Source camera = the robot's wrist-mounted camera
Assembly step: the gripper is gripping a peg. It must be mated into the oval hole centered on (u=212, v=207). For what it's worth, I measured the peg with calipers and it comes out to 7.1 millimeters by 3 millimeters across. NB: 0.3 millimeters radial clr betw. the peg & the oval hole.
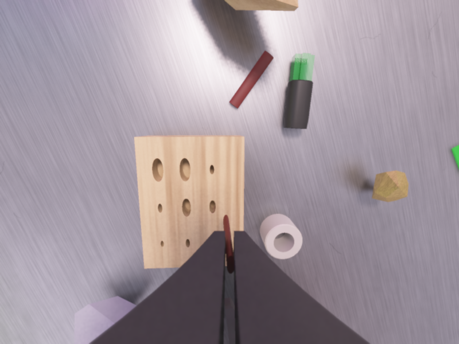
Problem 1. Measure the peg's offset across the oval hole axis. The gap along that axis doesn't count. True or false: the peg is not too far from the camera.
False
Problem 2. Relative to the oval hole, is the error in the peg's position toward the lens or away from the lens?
Away from the lens
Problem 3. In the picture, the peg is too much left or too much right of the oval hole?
Too much right
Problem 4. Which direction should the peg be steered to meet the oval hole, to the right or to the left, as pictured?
It should be steered to the left.
